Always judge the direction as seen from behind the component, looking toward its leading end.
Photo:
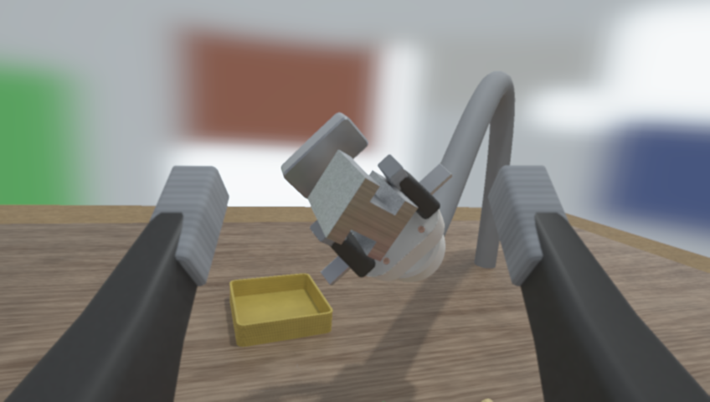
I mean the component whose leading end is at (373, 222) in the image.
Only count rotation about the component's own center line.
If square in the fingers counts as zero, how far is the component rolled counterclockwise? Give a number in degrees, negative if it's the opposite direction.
-16

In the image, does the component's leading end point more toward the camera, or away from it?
toward
